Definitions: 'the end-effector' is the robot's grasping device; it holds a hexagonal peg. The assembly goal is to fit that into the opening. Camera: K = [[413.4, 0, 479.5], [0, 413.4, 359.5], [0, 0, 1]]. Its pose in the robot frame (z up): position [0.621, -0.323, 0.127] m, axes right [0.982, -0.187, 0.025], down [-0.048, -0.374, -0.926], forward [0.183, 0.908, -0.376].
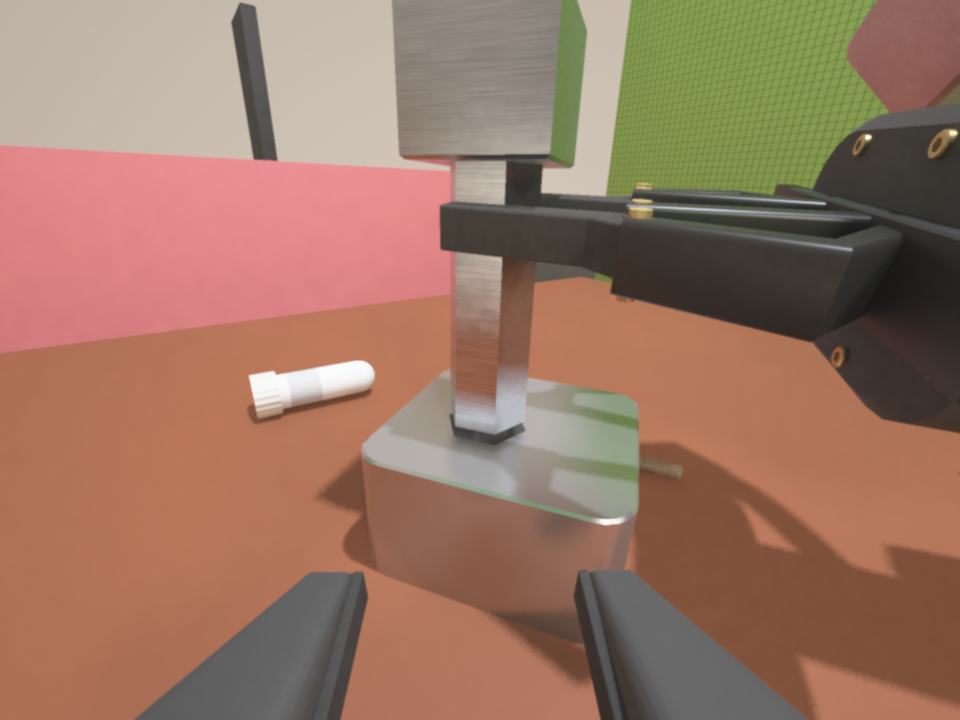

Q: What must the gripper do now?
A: It's lined up and straight, so guide it straight in.

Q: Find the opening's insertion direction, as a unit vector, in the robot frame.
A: [0.00, 0.00, -1.00]

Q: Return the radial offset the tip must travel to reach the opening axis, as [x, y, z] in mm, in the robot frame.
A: [0.0, -0.1, 0.0]

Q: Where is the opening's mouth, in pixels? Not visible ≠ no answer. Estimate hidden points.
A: (486, 422)

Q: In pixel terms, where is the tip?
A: (486, 415)

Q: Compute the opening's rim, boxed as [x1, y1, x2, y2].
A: [450, 404, 523, 443]

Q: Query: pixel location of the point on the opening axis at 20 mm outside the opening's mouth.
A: (488, 372)

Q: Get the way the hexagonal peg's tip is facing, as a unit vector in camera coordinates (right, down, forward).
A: [-0.02, 0.93, 0.38]

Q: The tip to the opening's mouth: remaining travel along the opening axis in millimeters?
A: 2.9 mm

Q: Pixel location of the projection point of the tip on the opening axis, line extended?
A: (486, 415)

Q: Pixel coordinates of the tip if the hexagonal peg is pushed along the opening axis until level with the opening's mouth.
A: (486, 422)

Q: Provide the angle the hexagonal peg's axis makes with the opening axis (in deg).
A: 0°
